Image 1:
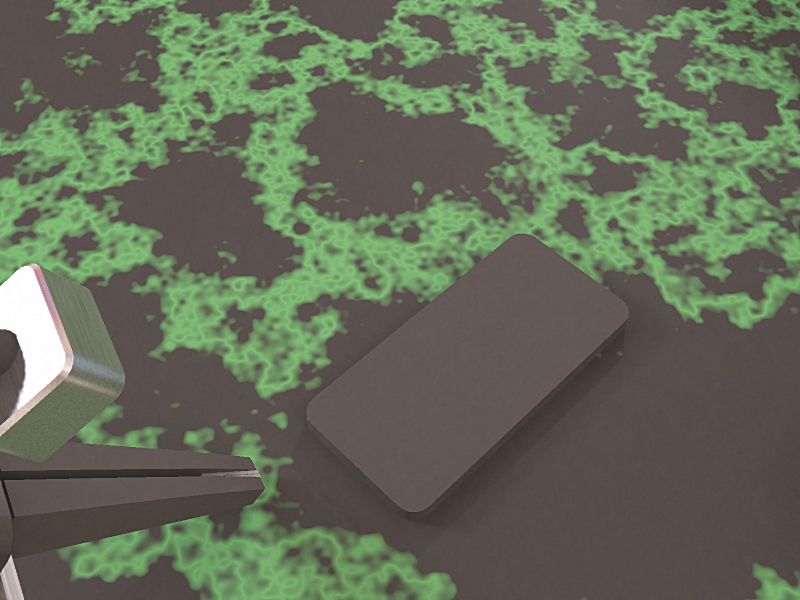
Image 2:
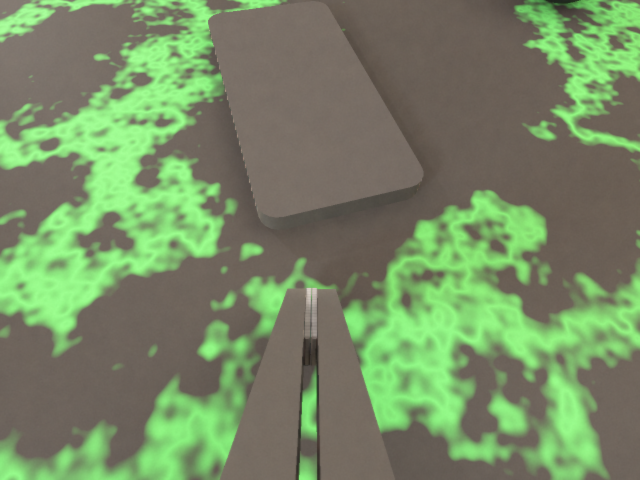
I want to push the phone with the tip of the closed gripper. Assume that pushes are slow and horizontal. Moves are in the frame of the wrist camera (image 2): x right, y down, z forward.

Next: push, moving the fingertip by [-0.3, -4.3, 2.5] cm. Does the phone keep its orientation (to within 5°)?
Yes.
